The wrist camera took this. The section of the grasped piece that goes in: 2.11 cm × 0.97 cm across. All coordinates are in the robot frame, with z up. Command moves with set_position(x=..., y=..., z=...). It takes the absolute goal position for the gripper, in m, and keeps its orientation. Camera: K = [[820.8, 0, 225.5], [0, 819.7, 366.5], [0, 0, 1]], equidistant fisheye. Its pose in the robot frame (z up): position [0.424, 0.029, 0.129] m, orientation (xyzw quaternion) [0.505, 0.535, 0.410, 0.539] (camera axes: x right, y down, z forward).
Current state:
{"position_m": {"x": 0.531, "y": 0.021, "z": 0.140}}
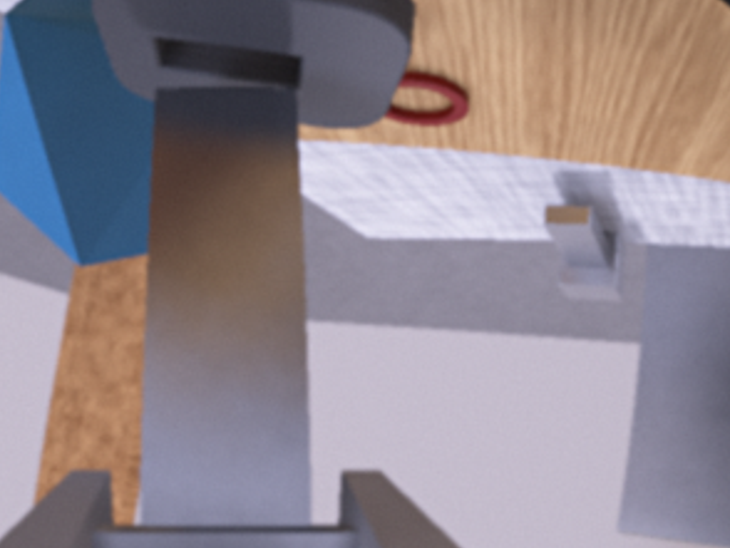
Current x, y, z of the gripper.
{"x": 0.531, "y": 0.021, "z": 0.140}
